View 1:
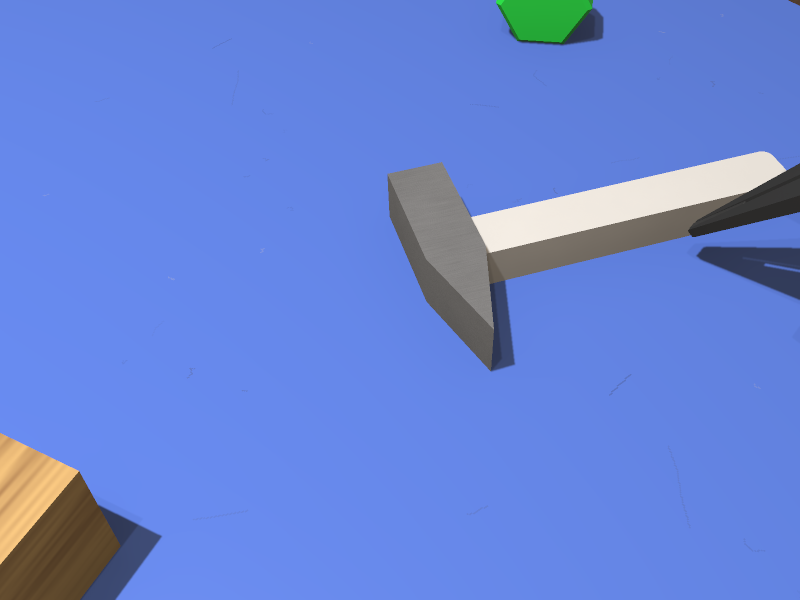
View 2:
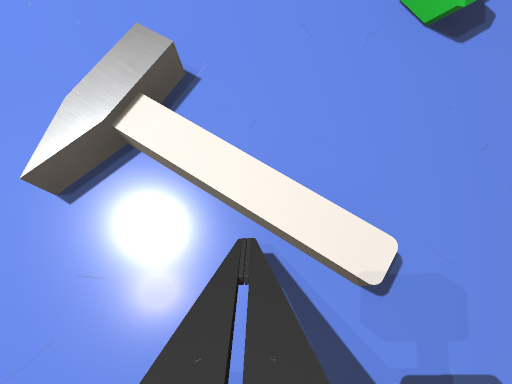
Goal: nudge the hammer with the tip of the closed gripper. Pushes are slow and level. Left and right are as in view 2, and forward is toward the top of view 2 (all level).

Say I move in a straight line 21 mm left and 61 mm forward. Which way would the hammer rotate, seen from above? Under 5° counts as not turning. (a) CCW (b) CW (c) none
a
